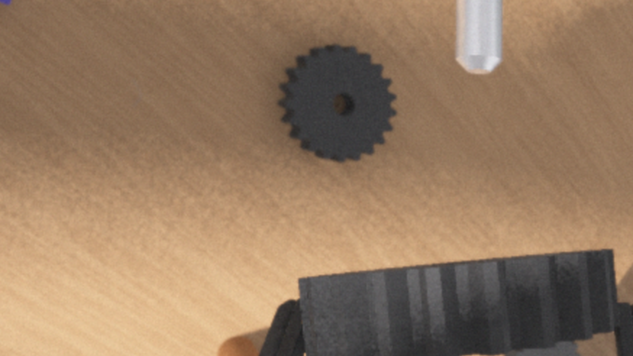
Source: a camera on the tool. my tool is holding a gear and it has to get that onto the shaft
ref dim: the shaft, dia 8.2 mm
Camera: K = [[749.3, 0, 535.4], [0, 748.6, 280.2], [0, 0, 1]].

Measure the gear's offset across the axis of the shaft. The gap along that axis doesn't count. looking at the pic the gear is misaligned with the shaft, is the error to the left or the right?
to the left

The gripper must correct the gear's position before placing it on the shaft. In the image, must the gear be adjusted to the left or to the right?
To the right

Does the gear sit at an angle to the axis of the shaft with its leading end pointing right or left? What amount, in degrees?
5.9 degrees left

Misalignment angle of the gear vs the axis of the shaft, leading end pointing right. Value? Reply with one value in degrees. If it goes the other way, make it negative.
-5.9

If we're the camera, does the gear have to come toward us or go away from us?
away from us

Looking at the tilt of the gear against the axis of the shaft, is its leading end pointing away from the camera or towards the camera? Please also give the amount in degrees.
2.8 degrees away

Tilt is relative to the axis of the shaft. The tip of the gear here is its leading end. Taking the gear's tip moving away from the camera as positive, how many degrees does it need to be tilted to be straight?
-2.8°
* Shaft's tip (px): [479, 71]
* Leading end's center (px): [458, 262]
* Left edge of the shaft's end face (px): [466, 70]
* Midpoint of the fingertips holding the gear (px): [465, 308]
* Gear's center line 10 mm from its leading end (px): [464, 325]
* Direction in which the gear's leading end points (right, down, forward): [-0.09, -0.99, -0.05]
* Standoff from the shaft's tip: 32.8 mm
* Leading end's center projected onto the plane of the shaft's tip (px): [460, 52]
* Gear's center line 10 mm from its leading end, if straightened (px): [458, 325]
